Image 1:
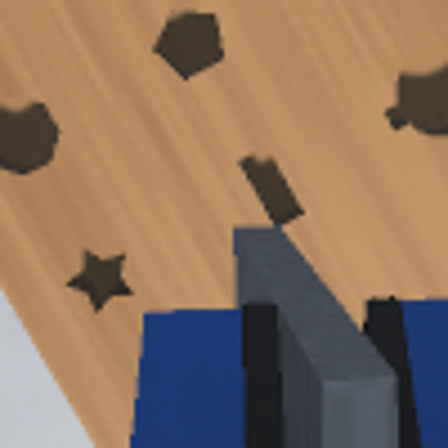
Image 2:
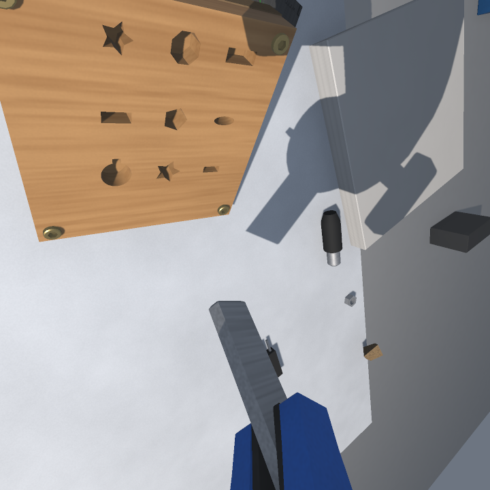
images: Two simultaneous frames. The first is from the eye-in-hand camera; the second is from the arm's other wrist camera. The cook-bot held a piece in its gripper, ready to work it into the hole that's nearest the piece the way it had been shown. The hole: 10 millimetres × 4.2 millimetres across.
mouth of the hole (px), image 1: (271, 187)
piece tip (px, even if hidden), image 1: (257, 287)
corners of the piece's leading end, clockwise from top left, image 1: (240, 233), (270, 231), (274, 340), (244, 342)
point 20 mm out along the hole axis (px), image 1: (278, 211)
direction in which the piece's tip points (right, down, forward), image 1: [-0.09, 0.09, 0.99]
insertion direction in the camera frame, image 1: [-0.01, 0.09, 1.00]
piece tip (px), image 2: (226, 303)
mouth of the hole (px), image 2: (116, 117)
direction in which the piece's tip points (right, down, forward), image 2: [-0.39, -0.80, 0.46]
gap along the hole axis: 78.6 mm
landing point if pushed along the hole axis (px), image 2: (132, 113)
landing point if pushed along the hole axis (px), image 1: (238, 158)

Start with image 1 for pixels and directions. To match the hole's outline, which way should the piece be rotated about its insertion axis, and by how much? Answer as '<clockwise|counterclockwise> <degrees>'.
counterclockwise 27

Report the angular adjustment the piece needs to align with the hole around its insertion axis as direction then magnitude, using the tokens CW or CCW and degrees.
CCW 27

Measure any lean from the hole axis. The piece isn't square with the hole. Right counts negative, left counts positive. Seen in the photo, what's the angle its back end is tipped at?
-5°

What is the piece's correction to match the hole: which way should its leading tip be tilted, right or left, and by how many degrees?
Right, 5 degrees

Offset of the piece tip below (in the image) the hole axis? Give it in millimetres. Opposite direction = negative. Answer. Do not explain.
-3.8
